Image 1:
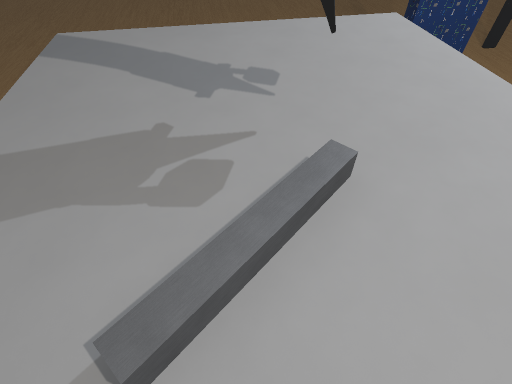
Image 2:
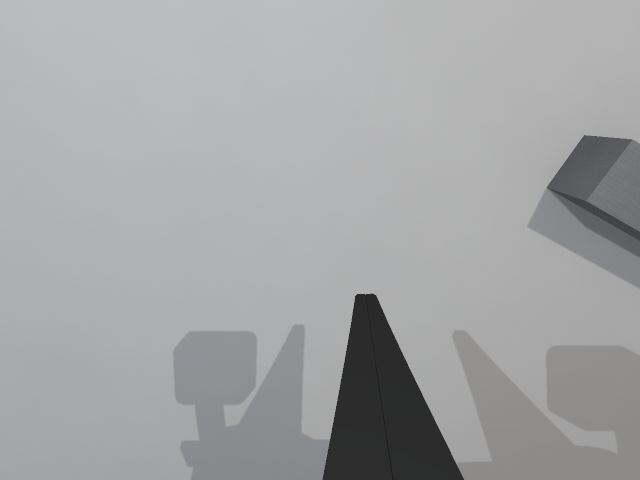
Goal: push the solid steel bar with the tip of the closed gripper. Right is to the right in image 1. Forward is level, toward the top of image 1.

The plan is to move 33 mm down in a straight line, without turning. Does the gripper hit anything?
No.
